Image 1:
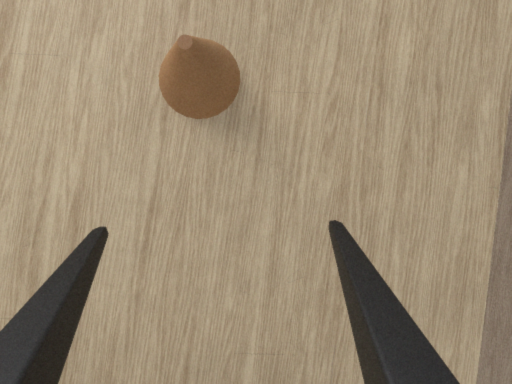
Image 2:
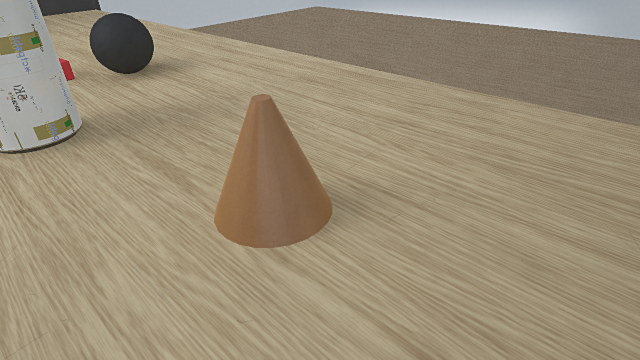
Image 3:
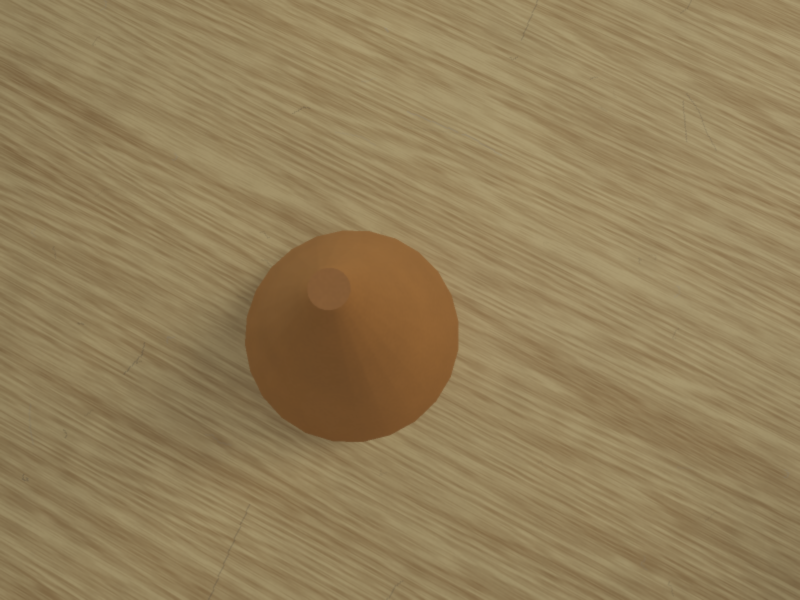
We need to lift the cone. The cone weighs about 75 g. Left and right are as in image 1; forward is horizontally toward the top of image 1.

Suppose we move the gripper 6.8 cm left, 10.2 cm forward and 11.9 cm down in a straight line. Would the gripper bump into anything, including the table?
Yes
